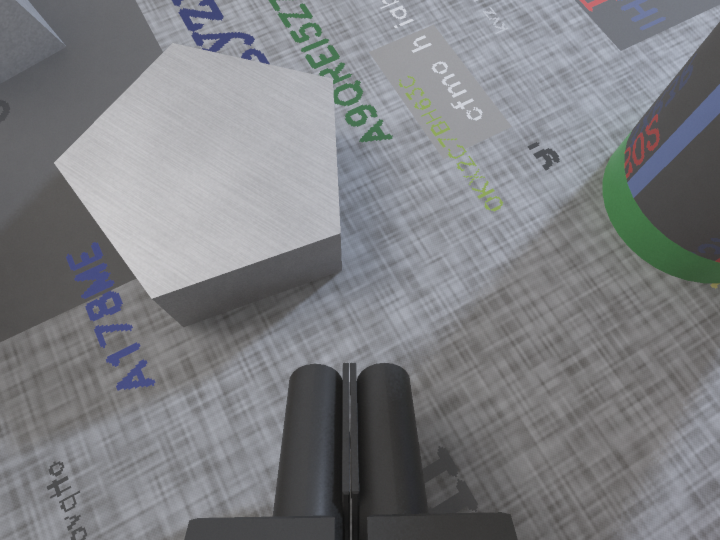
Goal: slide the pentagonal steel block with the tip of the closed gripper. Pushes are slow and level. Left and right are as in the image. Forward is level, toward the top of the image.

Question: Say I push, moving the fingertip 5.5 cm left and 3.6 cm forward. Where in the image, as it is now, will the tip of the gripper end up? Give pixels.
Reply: [135, 257]

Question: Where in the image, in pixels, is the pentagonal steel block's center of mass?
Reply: [222, 181]

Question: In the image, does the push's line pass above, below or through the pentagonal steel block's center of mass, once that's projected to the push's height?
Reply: Below it

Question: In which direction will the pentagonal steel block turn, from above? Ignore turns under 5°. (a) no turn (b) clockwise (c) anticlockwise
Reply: b
